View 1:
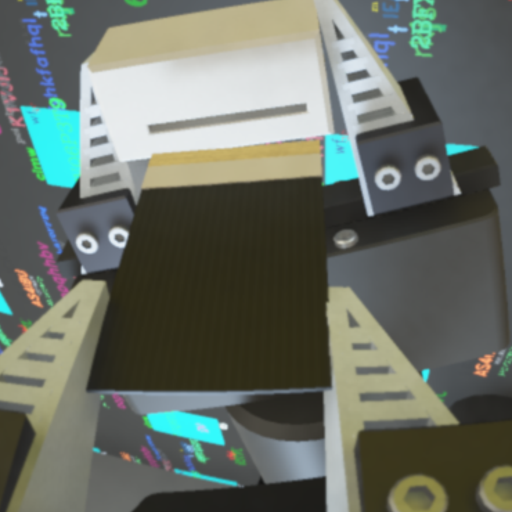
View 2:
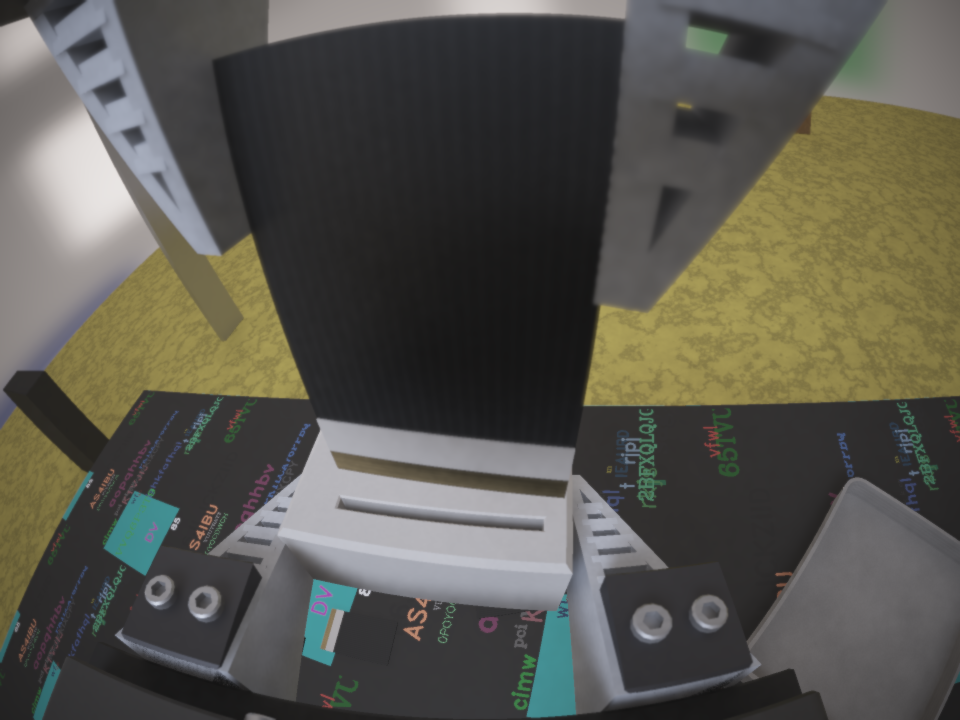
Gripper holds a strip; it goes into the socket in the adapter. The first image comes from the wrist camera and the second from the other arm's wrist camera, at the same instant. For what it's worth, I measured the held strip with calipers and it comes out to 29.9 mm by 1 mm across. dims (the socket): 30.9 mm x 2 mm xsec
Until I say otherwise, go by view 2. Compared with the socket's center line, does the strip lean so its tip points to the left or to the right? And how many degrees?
0.8° right
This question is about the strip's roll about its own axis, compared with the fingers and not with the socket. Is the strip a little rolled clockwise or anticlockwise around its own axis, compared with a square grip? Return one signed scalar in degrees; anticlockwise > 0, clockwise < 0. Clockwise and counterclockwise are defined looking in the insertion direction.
7.2
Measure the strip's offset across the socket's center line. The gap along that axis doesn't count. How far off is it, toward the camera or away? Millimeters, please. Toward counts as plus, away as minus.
+1.0 mm
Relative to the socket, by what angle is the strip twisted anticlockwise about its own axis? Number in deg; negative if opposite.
-2.9
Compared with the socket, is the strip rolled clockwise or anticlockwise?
clockwise
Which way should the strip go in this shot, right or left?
It should go left.
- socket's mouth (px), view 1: [226, 119]
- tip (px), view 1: [234, 149]
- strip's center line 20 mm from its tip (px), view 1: [224, 225]
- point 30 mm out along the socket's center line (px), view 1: [211, 225]
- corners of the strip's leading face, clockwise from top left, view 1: [153, 153], [318, 139], [318, 144], [154, 157]
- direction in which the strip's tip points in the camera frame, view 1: [0.04, -0.52, 0.85]
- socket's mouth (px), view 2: [437, 515]
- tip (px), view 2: [446, 482]
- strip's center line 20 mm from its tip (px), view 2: [428, 365]
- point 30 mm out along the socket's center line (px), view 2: [410, 359]
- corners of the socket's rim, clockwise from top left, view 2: [340, 496], [544, 518], [543, 530], [336, 507]
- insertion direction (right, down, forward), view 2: [0.02, 0.75, 0.66]
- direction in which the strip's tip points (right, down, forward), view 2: [0.03, 0.75, 0.66]
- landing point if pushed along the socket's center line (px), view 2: [451, 519]
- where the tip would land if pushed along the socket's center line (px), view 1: [237, 119]
